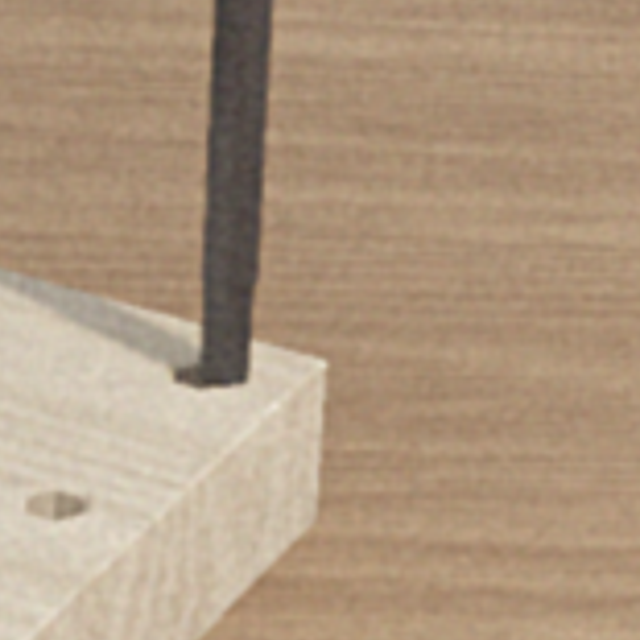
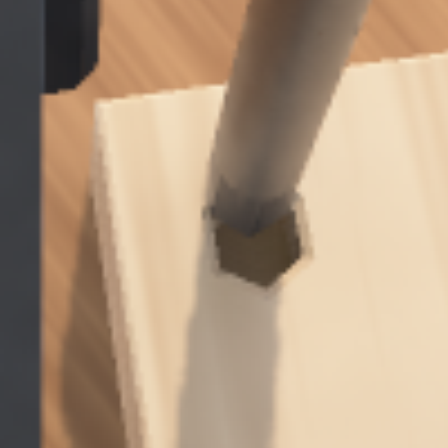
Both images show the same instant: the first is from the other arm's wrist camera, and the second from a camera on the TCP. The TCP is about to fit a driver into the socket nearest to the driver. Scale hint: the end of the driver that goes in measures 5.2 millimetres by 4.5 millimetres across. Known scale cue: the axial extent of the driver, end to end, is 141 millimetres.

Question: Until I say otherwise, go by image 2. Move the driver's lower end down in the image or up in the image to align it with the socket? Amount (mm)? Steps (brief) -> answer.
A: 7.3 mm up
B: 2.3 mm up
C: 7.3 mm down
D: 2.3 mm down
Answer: Tip at [246, 191], socket at [257, 234]
Gap along the axis ≈ 0.1 mm
Pushed straight in, it lands at [246, 191]
Its miss has a component of 42.8 px up in the image
Scale that way ≈ 18.6 px/mm
Offset = 42.8 / 18.6 = 2.3 mm
=> D

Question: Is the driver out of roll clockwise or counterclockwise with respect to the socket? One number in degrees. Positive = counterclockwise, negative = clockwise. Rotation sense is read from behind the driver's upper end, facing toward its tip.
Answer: -8

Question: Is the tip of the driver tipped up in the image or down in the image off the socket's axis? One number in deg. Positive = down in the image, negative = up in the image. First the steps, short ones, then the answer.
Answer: Tip at [246, 191]
30 mm back along its center line: [293, 44]
If it were straight, that would be at [293, 44]
The difference has a component of 0.0 px down in the image
At about 21.66 px/mm, that's 0.0 / 21.66 = 0.0 mm
Its upper end leans asin(0.0 / 30) = 0° that way
=> 0

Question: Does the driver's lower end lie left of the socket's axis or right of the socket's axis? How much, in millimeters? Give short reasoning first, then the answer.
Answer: Tip at [246, 191], socket at [257, 234]
Gap along the axis ≈ 0.1 mm
Pushed straight in, it lands at [246, 191]
Its miss has a component of 9.0 px left
Scale that way ≈ 17.26 px/mm
Offset = 9.0 / 17.26 = 0.5 mm
=> left, 0.5 mm

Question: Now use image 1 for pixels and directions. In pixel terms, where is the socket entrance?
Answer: [200, 372]

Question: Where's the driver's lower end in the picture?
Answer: [224, 376]

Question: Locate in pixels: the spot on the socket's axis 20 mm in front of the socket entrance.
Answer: [209, 174]

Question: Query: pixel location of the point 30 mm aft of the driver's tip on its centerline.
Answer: [240, 74]

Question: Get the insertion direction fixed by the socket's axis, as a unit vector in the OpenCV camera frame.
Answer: [-0.11, 0.88, 0.47]

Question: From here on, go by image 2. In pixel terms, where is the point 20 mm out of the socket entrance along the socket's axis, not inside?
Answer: [288, 148]

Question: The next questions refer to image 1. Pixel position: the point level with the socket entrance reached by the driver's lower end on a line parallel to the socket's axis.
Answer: [224, 378]

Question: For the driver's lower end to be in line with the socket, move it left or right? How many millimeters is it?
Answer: left, 2.2 mm

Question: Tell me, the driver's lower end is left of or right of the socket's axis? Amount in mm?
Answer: right, 2.2 mm
